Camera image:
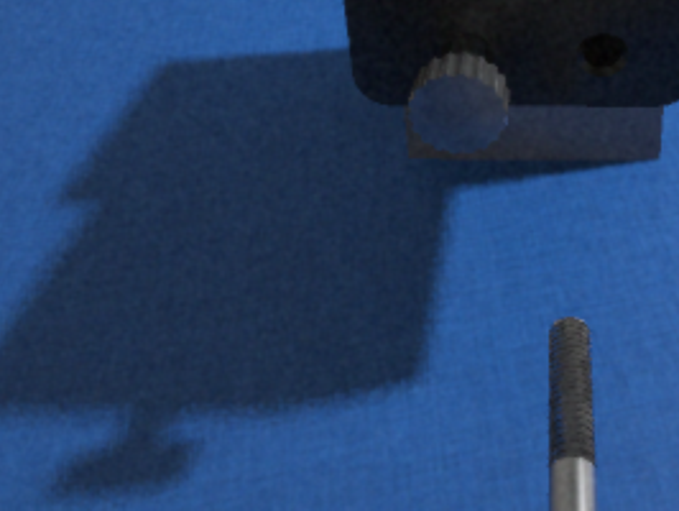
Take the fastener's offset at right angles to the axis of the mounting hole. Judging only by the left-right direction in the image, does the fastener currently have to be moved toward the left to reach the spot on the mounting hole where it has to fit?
No

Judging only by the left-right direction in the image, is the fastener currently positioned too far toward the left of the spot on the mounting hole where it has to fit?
Yes

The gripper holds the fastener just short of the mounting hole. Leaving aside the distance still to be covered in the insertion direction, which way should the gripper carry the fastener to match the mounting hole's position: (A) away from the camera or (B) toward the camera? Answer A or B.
B
